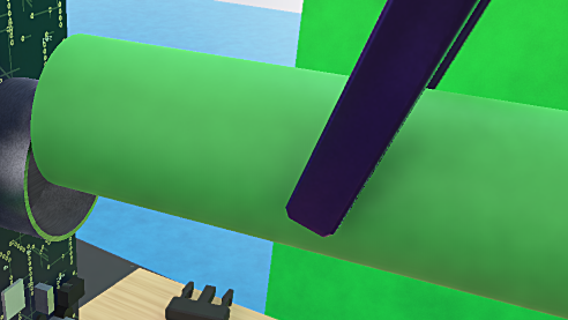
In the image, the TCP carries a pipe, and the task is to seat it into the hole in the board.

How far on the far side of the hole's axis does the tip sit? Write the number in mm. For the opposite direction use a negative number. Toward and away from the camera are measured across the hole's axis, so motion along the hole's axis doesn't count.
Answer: -4.2
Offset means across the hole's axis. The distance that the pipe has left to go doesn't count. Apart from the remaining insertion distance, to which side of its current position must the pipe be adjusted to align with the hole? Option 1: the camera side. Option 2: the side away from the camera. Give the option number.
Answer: 2
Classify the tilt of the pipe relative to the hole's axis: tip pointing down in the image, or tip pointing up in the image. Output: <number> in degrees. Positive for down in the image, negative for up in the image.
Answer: -1.3
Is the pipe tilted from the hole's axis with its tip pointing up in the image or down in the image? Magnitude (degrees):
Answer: 1.3° up
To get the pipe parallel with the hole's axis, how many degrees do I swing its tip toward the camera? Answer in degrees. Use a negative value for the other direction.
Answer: -1.7
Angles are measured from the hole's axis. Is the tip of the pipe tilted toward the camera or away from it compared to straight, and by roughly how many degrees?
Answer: Toward the camera, 1.7°
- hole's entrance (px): [69, 166]
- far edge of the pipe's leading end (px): [106, 120]
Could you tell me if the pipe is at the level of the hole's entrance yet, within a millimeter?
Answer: yes
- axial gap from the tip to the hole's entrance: 0.8 mm
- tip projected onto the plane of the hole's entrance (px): [70, 111]
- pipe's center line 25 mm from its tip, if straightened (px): [171, 129]
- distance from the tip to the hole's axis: 12.9 mm
